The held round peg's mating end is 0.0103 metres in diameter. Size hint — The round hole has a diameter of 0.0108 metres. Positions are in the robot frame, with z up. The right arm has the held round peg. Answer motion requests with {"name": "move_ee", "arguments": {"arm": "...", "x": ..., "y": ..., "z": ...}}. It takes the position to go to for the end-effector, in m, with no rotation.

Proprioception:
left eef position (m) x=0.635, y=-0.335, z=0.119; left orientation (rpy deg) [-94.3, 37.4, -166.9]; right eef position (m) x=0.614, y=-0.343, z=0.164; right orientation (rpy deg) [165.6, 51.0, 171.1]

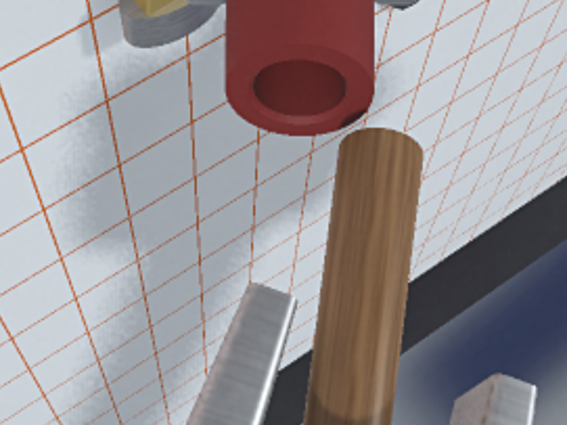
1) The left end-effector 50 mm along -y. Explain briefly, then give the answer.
Now at x=0.635, y=-0.335, z=0.119
Move by x=0.000, y=-0.050, z=0.000
x: 0.635 + 0.000 = 0.635
y: -0.335 - 0.050 = -0.385
z: 0.119 + 0.000 = 0.119
Answer: {"name": "move_ee", "arguments": {"arm": "left", "x": 0.635, "y": -0.385, "z": 0.119}}
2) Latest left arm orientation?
[-94.3, 37.4, -166.9]
